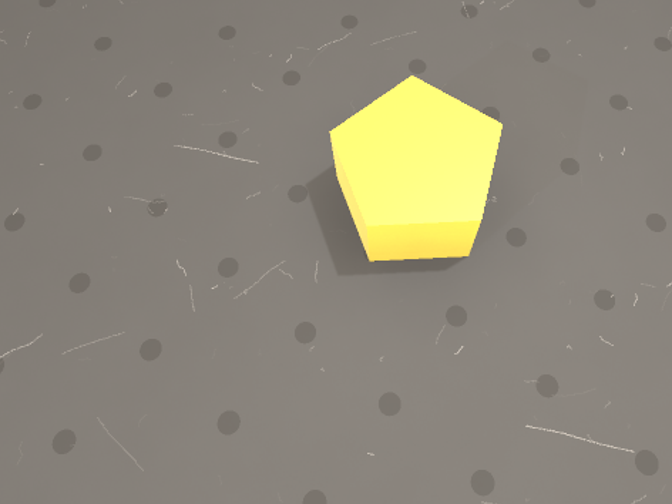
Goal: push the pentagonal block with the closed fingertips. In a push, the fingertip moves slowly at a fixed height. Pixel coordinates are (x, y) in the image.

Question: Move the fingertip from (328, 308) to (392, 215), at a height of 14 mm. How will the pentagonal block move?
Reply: It slides along with almost no turn.
